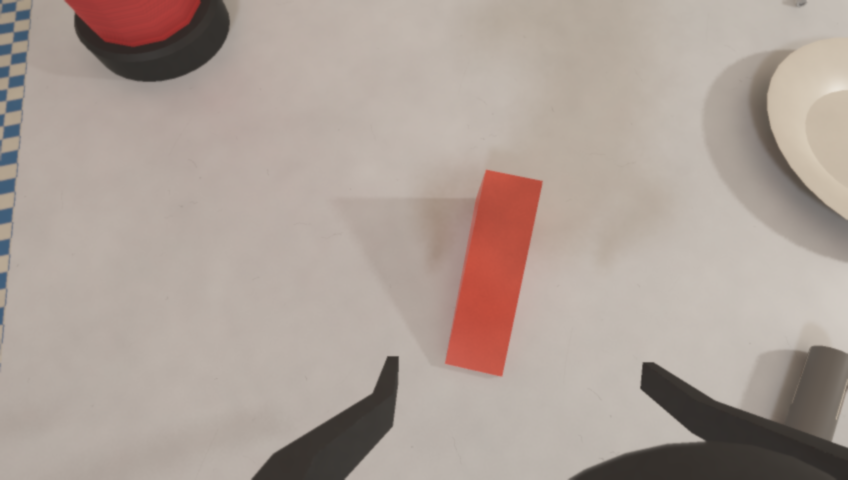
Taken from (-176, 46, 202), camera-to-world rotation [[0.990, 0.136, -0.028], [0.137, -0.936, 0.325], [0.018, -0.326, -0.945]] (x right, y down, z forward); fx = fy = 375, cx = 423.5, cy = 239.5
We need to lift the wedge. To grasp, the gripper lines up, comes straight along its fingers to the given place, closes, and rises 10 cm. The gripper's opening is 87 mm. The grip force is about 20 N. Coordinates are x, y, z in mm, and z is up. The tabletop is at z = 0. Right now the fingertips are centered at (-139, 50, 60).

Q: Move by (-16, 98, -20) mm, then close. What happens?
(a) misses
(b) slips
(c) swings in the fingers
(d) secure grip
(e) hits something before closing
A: a

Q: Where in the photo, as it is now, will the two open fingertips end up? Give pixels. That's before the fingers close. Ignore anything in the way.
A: (400, 156) and (576, 161)

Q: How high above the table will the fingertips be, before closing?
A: 40 mm
